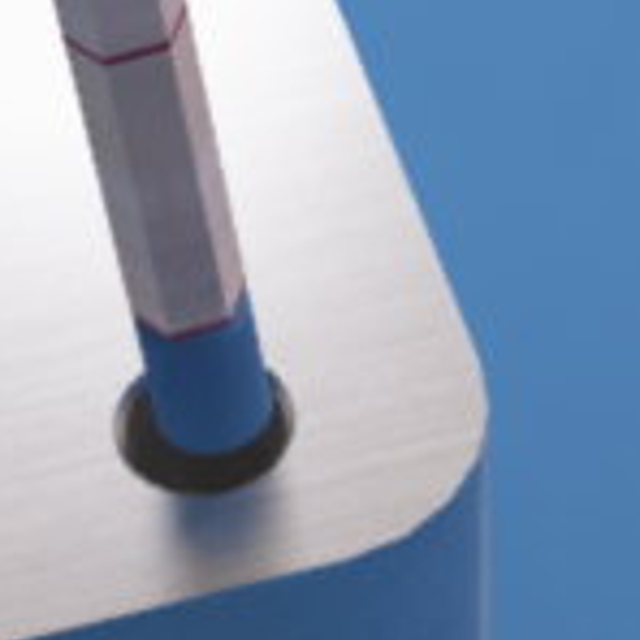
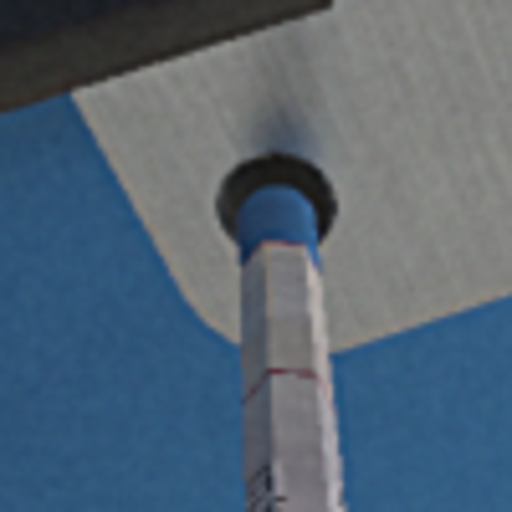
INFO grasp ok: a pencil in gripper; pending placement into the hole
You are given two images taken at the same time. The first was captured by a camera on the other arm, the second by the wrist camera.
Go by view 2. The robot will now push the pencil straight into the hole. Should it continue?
No. Tilt the pencil's back end 2.9° left and 5.3° away from the camera, pivoting on its leading end. Then guide it straight in.
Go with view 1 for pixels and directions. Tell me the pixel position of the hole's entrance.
(203, 421)
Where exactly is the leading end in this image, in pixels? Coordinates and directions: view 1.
(216, 419)
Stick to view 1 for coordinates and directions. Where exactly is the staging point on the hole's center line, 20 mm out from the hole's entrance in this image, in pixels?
(178, 213)
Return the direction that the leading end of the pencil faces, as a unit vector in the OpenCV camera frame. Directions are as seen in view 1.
[0.16, 0.68, 0.71]
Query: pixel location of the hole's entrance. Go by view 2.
(276, 206)
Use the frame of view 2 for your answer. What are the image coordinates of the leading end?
(276, 217)
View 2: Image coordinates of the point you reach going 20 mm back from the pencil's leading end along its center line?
(283, 321)
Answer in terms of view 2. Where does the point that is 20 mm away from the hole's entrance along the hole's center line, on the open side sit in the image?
(270, 328)
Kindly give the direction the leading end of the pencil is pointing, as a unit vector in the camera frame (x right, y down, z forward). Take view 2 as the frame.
[-0.06, -0.62, 0.78]
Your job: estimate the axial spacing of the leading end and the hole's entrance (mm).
0.4
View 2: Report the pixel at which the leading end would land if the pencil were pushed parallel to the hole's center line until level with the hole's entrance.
(276, 214)
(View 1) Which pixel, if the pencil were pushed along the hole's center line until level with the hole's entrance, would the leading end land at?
(217, 423)
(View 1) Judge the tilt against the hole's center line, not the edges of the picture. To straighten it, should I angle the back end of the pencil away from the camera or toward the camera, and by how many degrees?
Toward the camera, 4.3 degrees
